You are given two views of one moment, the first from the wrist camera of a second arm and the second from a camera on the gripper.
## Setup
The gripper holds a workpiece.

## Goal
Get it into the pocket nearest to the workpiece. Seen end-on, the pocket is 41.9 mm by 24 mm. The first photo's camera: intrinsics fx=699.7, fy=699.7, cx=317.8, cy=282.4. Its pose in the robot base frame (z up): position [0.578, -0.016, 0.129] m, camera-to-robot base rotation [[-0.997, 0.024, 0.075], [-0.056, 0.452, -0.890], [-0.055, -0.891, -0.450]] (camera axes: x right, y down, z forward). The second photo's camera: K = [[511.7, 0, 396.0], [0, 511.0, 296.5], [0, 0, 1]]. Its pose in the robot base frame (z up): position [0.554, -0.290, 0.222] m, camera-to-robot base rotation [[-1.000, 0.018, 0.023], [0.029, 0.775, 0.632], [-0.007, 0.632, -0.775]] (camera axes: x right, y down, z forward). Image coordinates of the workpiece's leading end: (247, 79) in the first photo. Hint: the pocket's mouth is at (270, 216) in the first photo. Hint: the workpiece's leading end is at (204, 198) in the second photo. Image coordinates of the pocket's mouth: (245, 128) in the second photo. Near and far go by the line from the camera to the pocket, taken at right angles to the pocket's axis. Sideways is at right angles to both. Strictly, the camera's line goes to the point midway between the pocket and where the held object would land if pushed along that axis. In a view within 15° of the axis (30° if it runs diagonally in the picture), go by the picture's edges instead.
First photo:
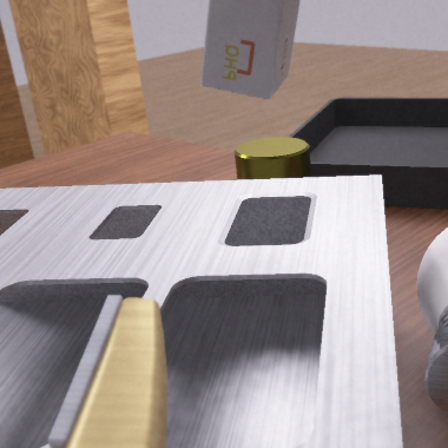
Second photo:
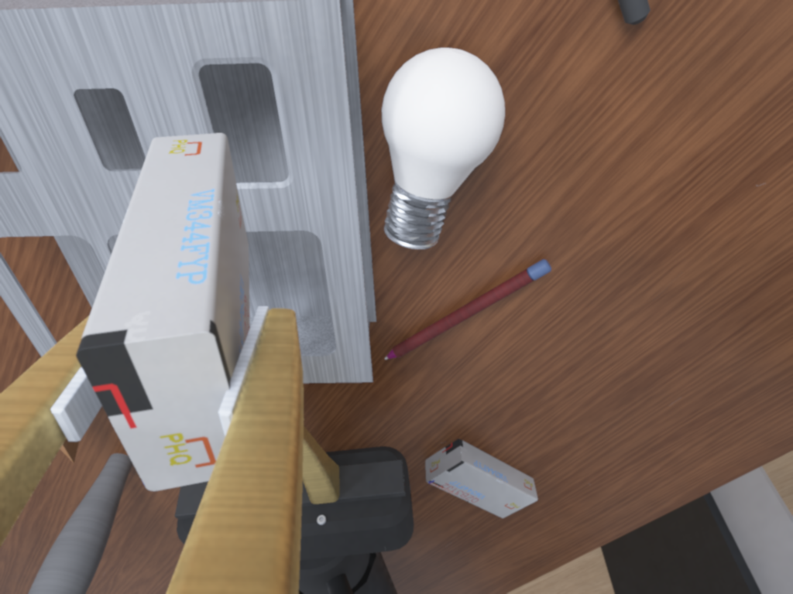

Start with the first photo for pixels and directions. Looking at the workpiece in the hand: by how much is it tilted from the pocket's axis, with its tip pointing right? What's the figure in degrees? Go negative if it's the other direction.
-13
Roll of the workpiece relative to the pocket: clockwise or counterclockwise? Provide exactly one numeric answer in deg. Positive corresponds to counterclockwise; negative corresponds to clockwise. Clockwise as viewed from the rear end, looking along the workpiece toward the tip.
-2
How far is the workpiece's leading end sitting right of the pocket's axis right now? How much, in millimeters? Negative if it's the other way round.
-2.9
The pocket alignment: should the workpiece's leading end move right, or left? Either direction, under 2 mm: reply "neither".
Right
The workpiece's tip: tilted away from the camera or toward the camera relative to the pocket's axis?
Away
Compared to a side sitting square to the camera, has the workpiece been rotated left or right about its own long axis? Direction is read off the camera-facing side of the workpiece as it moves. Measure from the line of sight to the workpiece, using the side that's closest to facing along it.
Left
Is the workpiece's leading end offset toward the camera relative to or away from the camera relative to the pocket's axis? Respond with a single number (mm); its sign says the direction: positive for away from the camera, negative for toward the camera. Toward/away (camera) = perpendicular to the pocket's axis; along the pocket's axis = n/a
-3.1
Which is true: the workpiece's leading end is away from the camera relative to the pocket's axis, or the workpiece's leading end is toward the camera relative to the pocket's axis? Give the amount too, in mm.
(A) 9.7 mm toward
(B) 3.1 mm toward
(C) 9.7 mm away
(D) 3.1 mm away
B
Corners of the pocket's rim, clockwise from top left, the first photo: (243, 195), (312, 193), (302, 241), (221, 244)
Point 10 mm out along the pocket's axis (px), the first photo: (267, 186)
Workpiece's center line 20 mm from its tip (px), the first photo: (257, 6)
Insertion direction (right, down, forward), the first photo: [0.06, 0.89, 0.45]
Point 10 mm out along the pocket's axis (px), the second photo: (238, 139)
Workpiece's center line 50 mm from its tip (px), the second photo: (190, 307)
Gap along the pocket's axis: 43.6 mm
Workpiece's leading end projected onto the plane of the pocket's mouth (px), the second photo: (241, 138)
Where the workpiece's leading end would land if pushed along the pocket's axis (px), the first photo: (261, 221)
